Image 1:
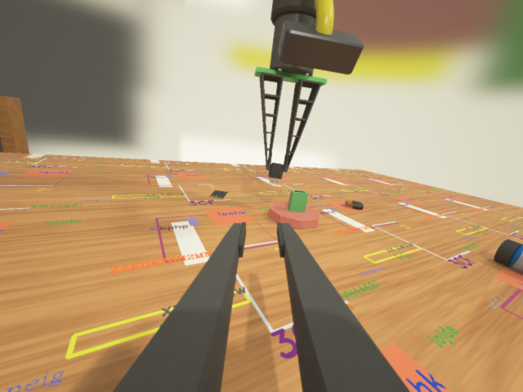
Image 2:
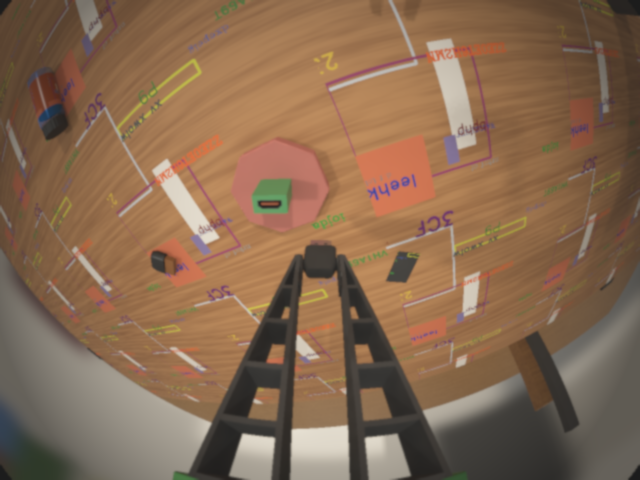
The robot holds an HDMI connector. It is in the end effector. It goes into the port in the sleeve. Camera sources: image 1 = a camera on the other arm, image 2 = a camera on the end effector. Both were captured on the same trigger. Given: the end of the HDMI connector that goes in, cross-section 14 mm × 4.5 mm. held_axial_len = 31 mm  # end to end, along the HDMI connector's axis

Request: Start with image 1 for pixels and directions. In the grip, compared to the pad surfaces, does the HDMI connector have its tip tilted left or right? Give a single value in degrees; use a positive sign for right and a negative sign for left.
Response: -2.0
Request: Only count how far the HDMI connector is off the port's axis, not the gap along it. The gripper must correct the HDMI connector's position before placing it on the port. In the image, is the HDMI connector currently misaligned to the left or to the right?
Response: To the left
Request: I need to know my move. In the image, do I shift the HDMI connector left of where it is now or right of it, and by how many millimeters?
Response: Right of it, 38.5 mm
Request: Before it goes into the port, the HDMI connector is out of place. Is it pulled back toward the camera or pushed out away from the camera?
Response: Pushed out
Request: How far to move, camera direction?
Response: 19.2 mm toward the camera.
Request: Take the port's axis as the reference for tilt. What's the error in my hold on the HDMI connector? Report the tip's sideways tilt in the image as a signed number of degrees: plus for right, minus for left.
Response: -1.9°
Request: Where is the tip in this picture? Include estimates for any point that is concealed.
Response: (273,183)
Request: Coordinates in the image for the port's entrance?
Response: (299,191)
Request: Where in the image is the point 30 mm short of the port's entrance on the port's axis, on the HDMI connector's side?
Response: (303,170)
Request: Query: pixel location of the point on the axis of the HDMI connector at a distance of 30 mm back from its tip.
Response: (277,163)
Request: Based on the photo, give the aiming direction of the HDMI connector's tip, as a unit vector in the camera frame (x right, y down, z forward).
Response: [-0.16, 0.95, 0.27]
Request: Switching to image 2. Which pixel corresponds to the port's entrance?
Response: (269,204)
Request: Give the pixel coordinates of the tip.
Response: (321,242)
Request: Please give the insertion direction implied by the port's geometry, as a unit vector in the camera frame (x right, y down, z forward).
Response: [0.00, -0.57, 0.82]
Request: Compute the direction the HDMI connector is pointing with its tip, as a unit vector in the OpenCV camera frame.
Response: [0.04, -0.58, 0.82]
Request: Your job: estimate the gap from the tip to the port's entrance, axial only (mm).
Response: 1.5 mm
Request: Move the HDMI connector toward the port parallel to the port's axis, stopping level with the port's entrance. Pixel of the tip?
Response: (321,241)
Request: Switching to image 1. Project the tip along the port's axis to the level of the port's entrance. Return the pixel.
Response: (273,184)
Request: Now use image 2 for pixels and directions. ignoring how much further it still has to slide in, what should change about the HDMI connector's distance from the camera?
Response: make it closer
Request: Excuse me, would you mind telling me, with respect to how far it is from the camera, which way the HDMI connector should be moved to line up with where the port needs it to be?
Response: Nearer the camera
